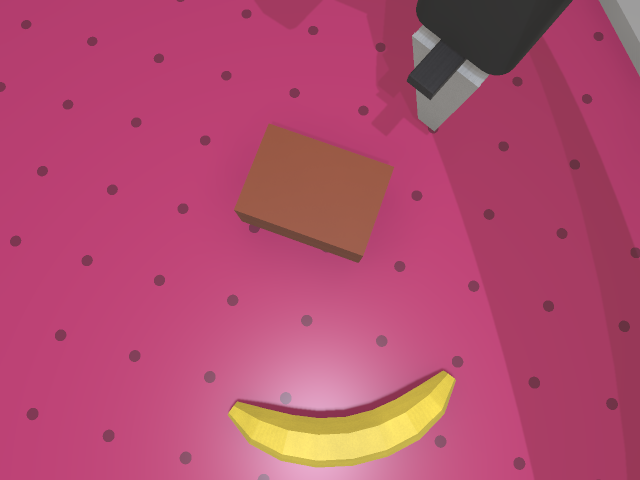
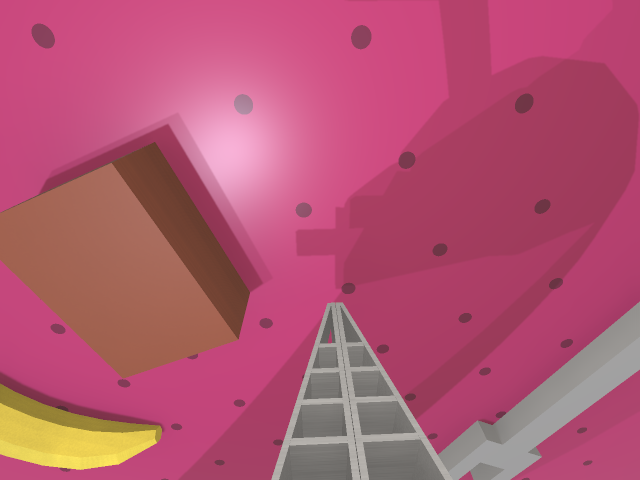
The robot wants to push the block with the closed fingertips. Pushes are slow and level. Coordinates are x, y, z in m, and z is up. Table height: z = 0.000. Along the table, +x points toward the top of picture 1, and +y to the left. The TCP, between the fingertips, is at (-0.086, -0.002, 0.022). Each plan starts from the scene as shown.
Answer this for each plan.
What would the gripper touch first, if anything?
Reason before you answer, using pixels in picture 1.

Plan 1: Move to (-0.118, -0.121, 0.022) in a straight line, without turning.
Path of the gripper's tip: (429, 121) to (623, 170)
Height above the table: 0.022 m to 0.022 m
Nothing is in the way.
Answer: Nothing

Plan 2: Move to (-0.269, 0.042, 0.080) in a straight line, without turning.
Path of the gripper's tip: (429, 121) to (374, 452)
Height above the table: 0.022 m to 0.080 m
Nothing is in the way.
Answer: Nothing
